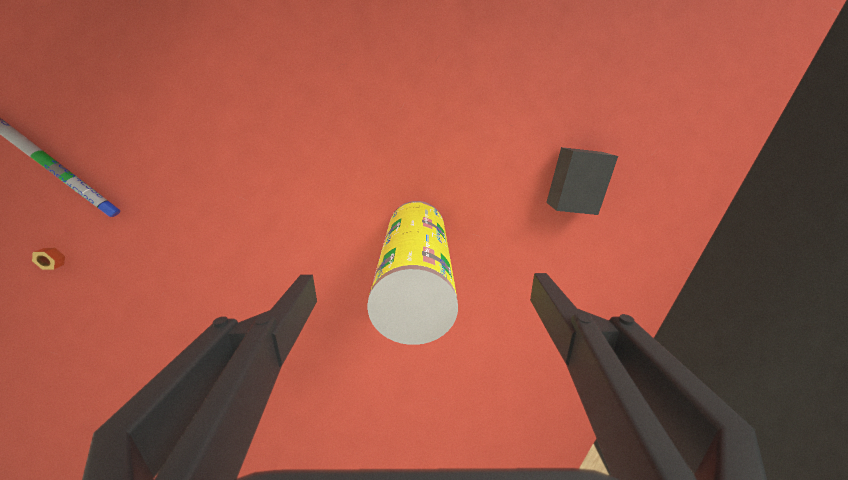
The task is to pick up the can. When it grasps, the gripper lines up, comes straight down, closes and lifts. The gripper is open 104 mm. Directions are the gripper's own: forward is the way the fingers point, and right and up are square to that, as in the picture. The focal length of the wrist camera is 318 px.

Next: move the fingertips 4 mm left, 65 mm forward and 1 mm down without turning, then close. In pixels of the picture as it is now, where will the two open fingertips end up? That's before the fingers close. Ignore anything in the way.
(339, 238) and (494, 237)

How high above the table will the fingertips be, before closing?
93 mm

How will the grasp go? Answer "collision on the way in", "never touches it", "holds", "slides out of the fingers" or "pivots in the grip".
slides out of the fingers

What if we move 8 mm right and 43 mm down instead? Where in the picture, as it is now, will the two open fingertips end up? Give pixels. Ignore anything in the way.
(340, 357) and (535, 356)

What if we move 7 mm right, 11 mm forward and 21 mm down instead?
(339, 311) and (532, 310)
